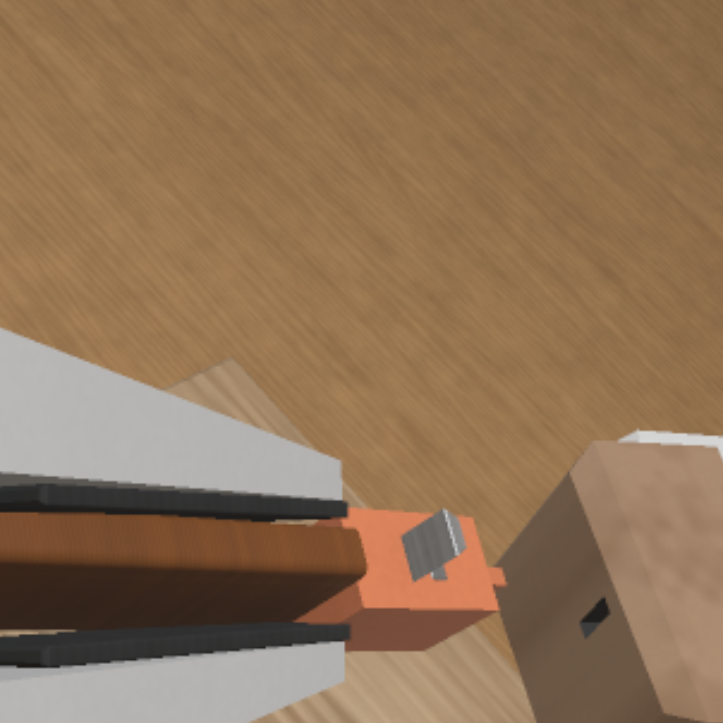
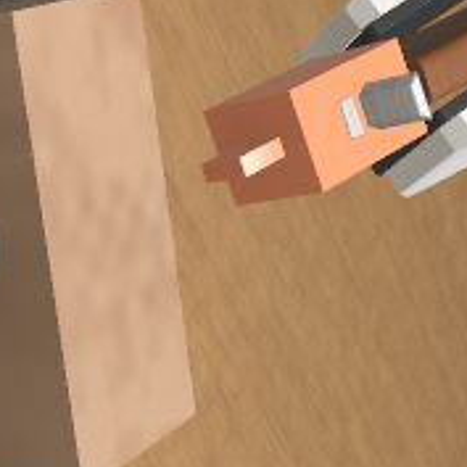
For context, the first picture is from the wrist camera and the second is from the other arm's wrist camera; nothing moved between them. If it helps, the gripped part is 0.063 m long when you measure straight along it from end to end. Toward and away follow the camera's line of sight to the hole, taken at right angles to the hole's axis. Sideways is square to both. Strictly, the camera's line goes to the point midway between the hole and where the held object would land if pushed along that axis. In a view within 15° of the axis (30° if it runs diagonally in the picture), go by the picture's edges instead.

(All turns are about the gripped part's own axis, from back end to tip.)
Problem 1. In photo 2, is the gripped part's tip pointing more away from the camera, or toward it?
toward
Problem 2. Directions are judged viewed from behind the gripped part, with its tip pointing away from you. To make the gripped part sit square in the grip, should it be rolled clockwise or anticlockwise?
clockwise
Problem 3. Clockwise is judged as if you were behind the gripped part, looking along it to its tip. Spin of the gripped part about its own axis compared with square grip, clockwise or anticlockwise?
anticlockwise
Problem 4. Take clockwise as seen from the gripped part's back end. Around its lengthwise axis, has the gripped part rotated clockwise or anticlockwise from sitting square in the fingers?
anticlockwise
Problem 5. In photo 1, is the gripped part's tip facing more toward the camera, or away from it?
away
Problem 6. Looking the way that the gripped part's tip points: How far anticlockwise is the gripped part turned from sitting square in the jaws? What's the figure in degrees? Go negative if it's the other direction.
22
